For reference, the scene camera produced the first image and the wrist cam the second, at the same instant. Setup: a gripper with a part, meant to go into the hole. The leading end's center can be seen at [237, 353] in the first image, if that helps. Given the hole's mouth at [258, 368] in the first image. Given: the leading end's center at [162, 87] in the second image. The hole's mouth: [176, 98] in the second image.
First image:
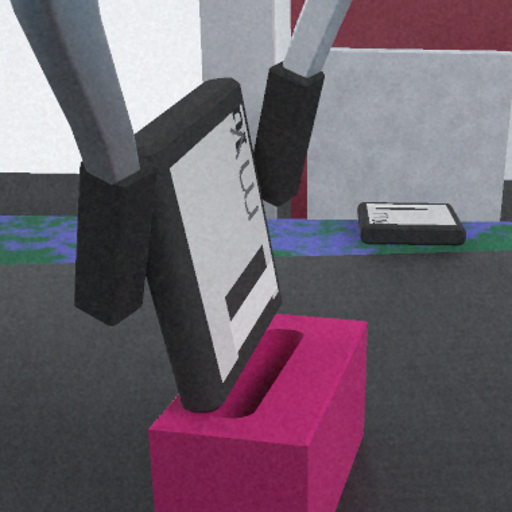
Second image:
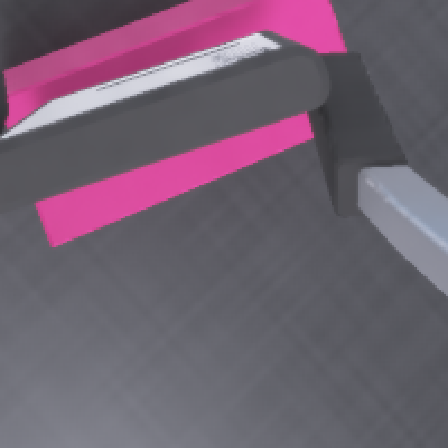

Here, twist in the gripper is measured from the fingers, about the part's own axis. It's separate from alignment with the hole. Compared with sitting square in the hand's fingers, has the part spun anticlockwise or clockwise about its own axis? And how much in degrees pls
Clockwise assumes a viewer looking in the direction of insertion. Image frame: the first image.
15 degrees anticlockwise
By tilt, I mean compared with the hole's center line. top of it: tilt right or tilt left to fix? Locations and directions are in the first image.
right
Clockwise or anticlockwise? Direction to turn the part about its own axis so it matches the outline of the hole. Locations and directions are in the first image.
anticlockwise
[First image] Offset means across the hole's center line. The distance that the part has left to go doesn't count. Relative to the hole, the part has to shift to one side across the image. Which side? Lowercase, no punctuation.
right
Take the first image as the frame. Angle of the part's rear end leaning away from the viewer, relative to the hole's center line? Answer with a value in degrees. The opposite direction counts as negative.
-6
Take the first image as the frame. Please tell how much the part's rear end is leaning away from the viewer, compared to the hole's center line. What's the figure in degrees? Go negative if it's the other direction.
-6
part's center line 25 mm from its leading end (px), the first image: [213, 249]
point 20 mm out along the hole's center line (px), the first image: [257, 283]
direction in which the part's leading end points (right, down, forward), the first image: [0.14, 0.84, 0.52]
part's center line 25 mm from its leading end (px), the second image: [157, 102]
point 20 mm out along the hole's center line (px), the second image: [195, 120]
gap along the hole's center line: 4.1 mm
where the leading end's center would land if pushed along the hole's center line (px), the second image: [159, 83]
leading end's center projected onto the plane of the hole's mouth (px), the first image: [238, 370]
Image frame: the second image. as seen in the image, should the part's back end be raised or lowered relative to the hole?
it should be lowered.
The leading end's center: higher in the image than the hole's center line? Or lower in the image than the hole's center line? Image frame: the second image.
higher
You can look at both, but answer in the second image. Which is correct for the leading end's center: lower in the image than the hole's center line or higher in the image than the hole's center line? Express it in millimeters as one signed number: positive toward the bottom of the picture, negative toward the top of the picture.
-3.2
